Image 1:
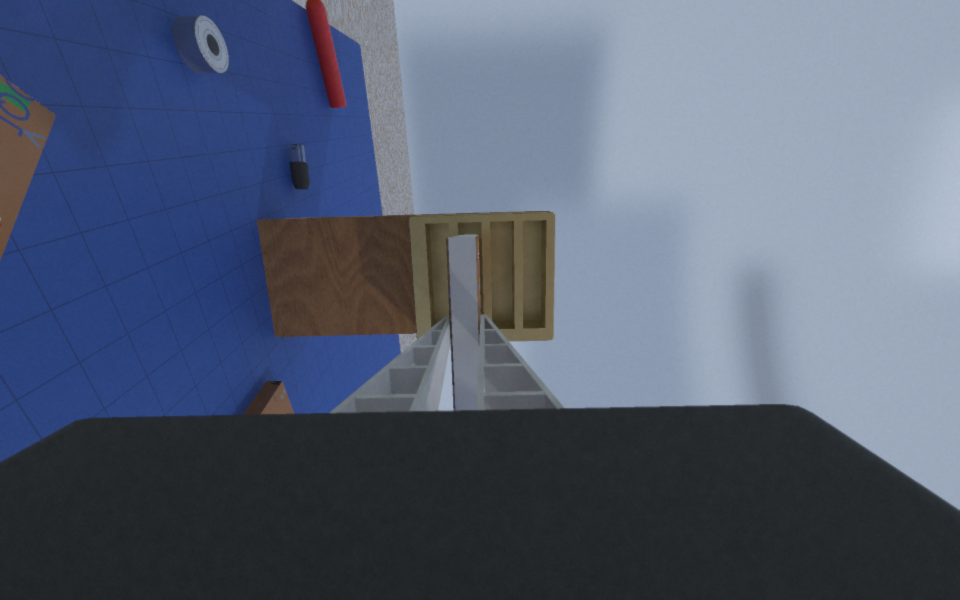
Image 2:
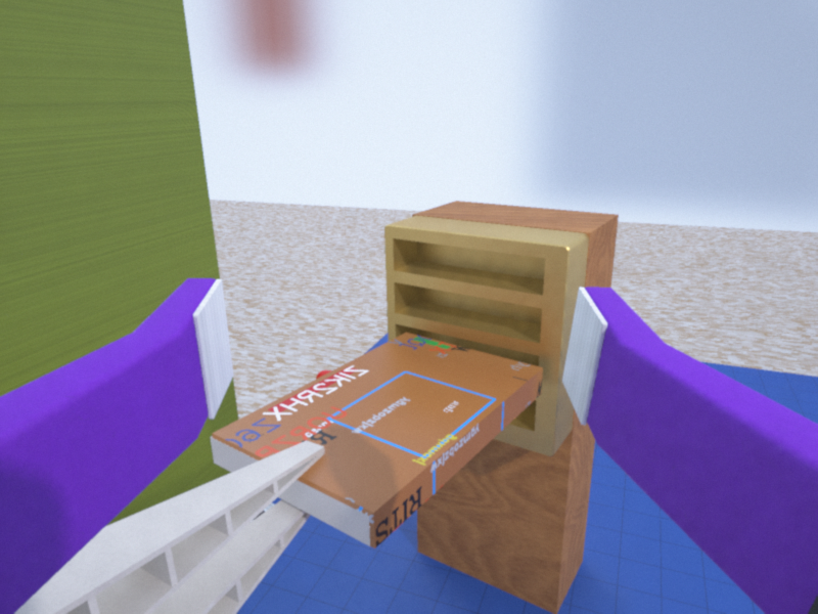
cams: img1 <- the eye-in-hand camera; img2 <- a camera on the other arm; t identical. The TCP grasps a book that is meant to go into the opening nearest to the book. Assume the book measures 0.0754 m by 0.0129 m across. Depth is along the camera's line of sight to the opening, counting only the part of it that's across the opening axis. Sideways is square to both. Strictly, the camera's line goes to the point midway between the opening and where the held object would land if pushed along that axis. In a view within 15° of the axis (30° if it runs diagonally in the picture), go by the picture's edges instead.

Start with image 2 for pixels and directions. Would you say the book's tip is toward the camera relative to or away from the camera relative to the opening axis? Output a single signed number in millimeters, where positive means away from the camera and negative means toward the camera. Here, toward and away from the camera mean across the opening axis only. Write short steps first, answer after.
Tip at (470, 360), opening at (461, 354)
Gap along the axis ≈ 3.6 mm
Pushed straight in, it lands at (473, 357)
Its miss has a component of 7.2 px toward the camera
Scale that way ≈ 1.65 px/mm
Offset = 7.2 / 1.65 = 4.4 mm
=> -4.4
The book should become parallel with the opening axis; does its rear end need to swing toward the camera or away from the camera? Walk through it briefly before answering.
Tip at (470, 360)
50 mm back along its center line: (409, 401)
If it were straight, that would be at (415, 404)
The difference has a component of 2.9 px away from the camera
At about 1.76 px/mm, that's 2.9 / 1.76 = 1.6 mm
Its rear end leans asin(1.6 / 50) = 2° that way, so its tip points toward the camera
=> toward
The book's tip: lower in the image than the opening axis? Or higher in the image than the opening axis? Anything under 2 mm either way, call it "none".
lower
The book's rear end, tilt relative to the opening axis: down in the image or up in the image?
up
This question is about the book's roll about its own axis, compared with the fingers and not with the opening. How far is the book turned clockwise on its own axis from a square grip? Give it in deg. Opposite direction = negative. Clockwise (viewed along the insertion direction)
0
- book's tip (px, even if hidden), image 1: (471, 287)
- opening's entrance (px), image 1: (471, 277)
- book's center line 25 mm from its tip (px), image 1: (470, 292)
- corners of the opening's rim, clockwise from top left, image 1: (457, 222), (481, 222), (484, 329), (461, 330)
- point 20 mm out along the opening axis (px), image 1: (470, 282)
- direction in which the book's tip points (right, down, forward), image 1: [0.00, -0.17, 0.98]
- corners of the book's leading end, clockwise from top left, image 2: (408, 333), (542, 368), (541, 390), (408, 353)
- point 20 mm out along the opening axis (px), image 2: (441, 369)
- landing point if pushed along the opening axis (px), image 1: (471, 286)
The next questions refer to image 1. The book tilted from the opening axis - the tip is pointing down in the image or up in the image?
down
